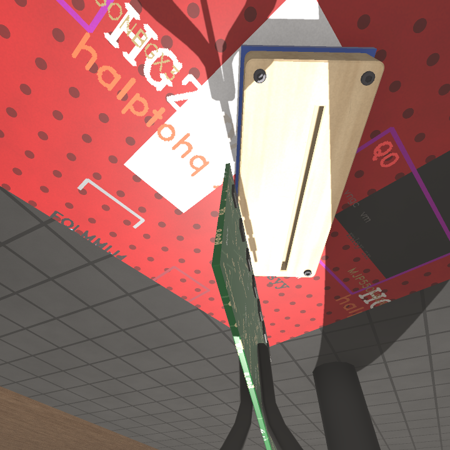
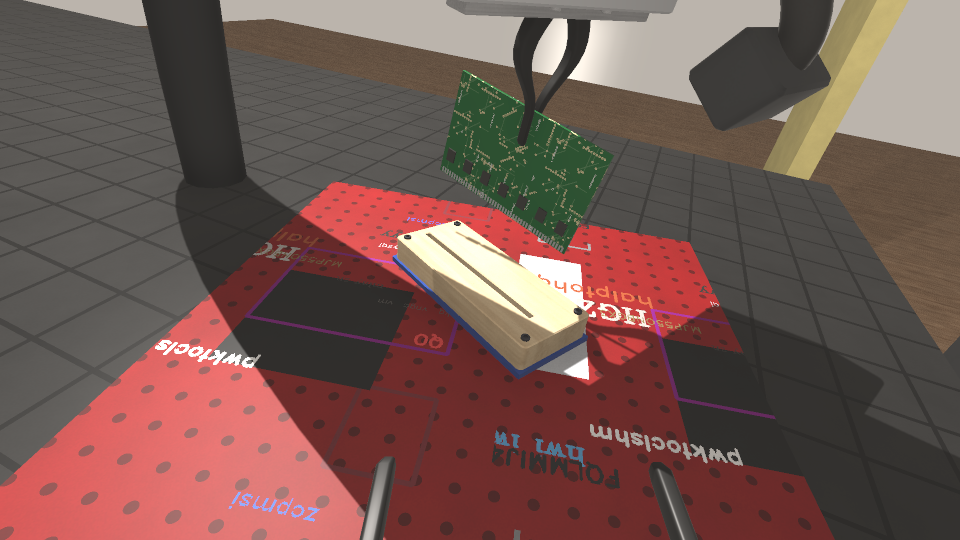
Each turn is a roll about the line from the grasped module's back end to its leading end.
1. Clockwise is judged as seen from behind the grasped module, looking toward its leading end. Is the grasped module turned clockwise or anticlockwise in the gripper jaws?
anticlockwise
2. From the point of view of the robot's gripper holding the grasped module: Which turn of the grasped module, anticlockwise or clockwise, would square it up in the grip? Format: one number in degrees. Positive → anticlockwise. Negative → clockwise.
-13
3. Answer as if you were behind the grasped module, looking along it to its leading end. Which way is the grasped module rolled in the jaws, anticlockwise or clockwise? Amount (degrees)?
anticlockwise, 13°
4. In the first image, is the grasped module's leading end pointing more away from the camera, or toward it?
away
